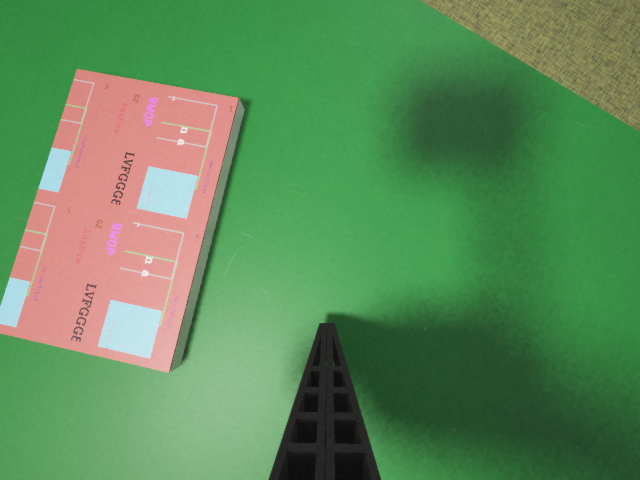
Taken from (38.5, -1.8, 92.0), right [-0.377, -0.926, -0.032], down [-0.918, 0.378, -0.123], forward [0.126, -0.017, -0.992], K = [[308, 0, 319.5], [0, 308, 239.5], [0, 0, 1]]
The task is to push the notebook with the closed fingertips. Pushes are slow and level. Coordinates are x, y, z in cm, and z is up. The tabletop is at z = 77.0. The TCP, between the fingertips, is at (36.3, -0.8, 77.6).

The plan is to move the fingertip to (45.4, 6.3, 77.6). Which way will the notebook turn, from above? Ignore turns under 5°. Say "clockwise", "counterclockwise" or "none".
none
